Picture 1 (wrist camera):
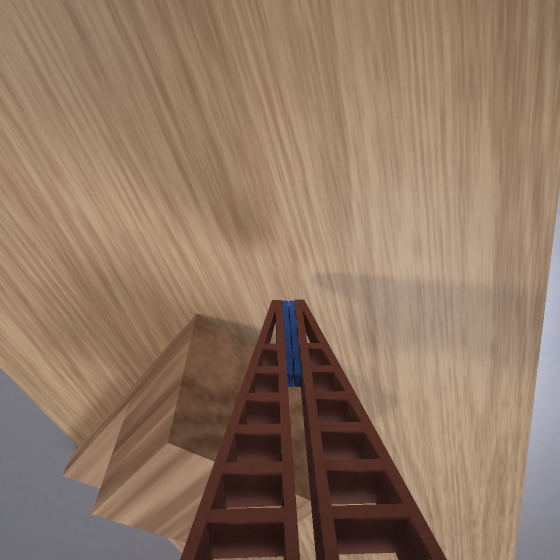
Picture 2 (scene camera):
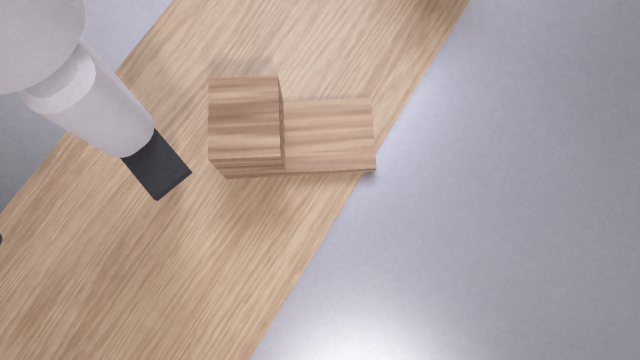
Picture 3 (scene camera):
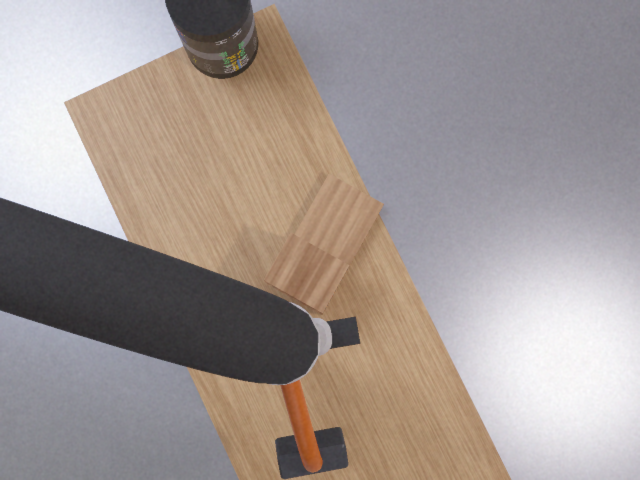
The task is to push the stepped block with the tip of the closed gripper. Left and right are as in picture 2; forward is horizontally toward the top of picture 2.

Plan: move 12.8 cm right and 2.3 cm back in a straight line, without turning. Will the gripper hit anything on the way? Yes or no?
Yes
